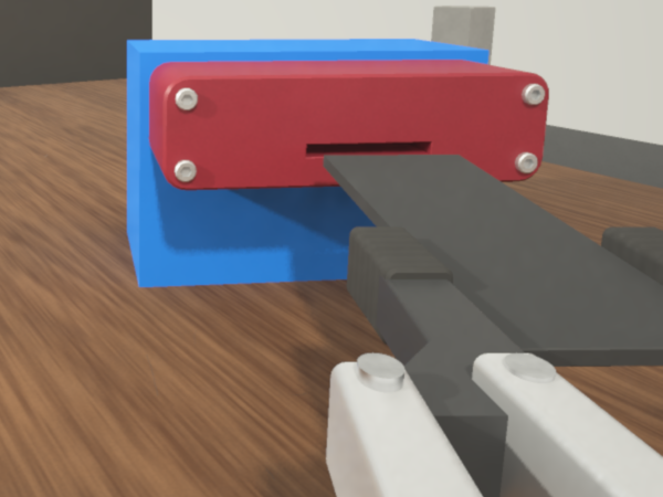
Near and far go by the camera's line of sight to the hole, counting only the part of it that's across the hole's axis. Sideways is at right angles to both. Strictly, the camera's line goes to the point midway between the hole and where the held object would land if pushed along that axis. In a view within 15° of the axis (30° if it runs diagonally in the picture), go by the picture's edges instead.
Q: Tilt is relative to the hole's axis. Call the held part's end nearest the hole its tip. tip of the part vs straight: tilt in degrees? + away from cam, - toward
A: +2°
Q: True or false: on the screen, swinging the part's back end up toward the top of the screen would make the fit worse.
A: False
